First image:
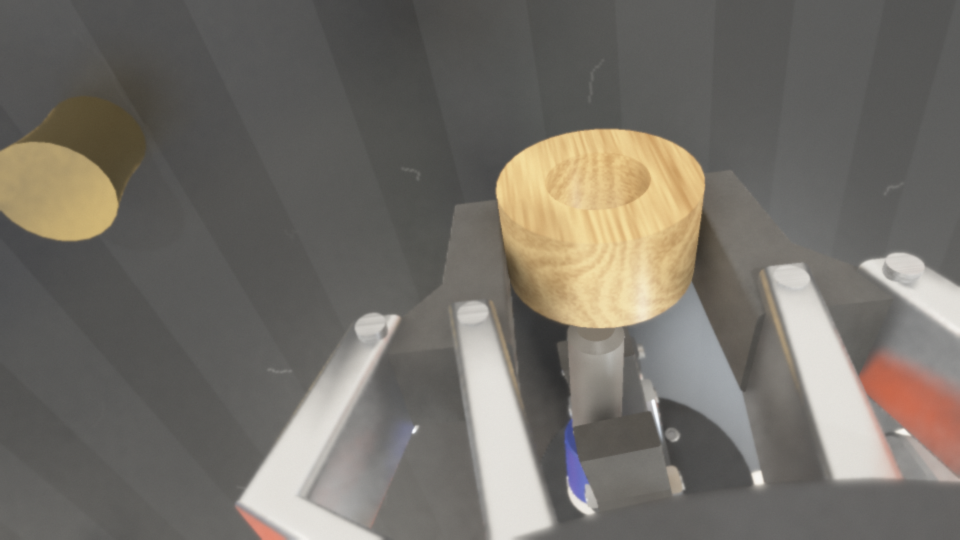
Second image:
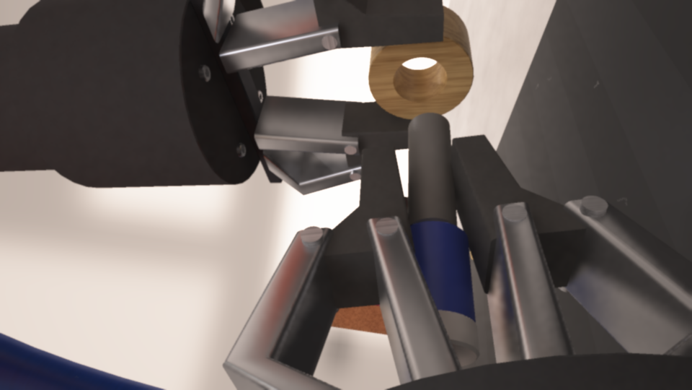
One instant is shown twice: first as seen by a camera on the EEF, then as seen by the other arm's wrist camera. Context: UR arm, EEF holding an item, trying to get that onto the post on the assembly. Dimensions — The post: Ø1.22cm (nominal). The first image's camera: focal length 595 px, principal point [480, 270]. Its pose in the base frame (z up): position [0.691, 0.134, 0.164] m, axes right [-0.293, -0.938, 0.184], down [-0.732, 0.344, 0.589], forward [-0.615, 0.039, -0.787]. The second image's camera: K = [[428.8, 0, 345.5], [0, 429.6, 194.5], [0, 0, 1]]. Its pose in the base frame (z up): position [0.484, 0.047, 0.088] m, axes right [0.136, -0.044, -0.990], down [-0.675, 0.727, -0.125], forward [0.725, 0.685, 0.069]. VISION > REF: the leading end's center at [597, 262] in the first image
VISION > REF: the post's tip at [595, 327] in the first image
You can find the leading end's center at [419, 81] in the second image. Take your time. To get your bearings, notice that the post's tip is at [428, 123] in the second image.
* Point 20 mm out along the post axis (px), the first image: [594, 256]
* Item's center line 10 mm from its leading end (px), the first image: [597, 220]
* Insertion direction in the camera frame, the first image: [0.13, 0.75, 0.65]
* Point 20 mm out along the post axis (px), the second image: [427, 82]
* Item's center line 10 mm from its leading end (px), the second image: [419, 63]
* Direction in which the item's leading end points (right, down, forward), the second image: [-0.10, 0.78, -0.61]
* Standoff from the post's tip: 20.6 mm
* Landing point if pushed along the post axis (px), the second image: [420, 123]
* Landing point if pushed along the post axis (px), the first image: [598, 335]
